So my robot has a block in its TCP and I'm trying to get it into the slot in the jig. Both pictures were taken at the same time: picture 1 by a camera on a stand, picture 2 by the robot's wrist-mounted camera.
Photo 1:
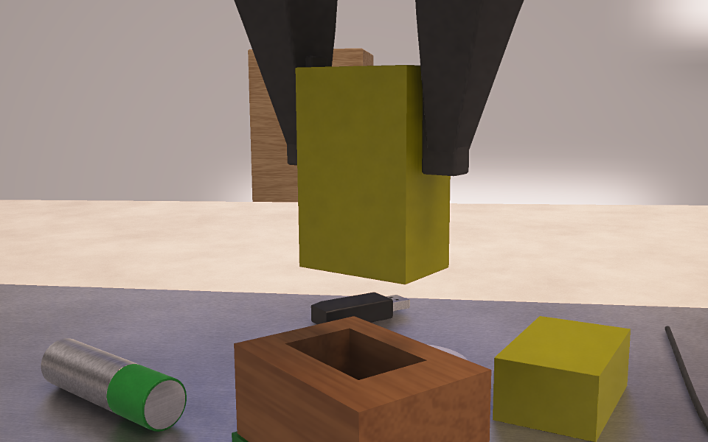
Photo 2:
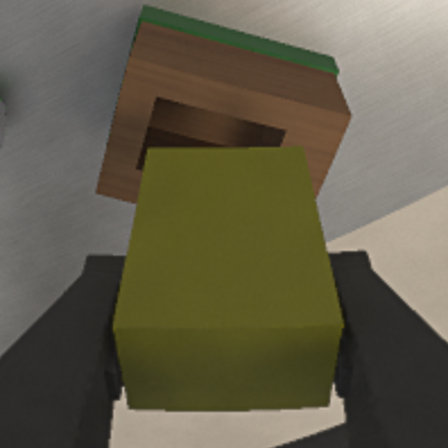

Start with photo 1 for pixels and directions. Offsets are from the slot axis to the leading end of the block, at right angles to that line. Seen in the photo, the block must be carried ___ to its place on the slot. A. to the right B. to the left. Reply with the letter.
B
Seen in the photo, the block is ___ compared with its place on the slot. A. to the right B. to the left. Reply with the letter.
A
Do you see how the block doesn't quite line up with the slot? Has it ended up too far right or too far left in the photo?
It's ended up too far right.
